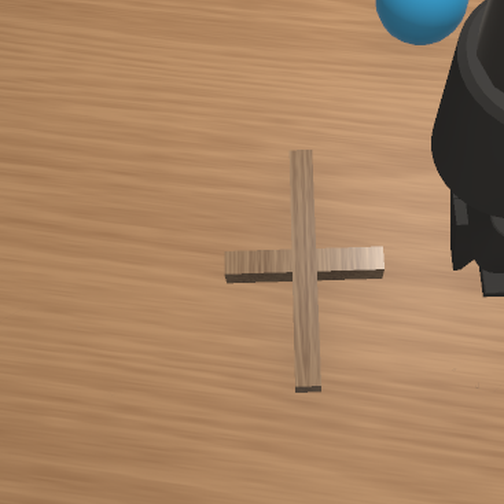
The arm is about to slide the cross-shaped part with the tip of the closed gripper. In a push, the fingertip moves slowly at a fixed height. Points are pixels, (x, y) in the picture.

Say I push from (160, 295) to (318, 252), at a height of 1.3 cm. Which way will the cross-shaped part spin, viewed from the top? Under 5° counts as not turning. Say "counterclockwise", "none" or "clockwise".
clockwise
